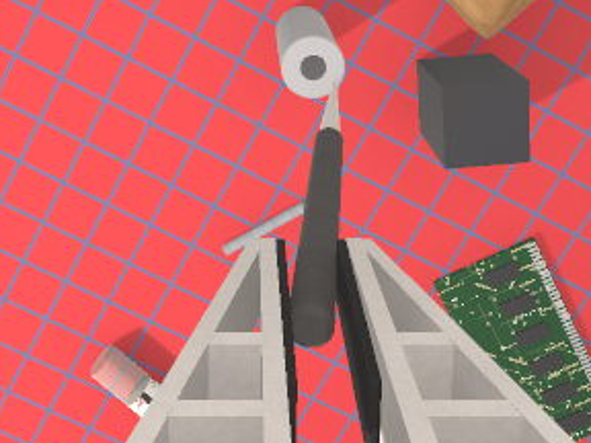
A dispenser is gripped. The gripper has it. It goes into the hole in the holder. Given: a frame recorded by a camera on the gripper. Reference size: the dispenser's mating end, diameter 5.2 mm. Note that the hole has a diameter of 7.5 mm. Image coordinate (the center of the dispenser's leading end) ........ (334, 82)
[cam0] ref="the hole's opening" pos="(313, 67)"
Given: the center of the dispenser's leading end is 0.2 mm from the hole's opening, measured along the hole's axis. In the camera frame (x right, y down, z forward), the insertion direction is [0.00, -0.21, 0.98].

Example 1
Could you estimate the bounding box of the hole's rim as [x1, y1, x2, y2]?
[300, 55, 326, 80]

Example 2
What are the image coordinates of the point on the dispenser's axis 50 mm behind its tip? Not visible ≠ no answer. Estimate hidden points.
(329, 137)

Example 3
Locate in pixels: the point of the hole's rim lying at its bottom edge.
(313, 80)

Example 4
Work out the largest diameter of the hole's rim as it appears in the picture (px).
26 px

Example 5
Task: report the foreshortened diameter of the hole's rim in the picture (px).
25 px

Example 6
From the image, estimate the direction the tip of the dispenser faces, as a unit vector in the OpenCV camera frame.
[0.13, -0.21, 0.97]

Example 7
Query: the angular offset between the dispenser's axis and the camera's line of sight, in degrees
14 degrees

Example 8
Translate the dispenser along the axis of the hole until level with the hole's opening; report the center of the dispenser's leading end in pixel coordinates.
(334, 81)

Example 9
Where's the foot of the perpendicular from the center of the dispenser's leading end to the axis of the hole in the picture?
(313, 67)

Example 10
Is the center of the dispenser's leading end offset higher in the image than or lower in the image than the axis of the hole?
lower

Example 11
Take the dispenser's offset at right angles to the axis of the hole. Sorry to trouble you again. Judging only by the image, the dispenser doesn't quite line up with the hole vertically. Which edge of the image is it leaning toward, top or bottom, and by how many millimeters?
Bottom, 4.2 mm

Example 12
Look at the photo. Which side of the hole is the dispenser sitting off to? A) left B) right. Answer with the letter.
B

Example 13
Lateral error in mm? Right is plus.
6.3 mm

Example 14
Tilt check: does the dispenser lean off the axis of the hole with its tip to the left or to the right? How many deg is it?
right, 7 degrees

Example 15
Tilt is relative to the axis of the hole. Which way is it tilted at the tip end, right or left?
right
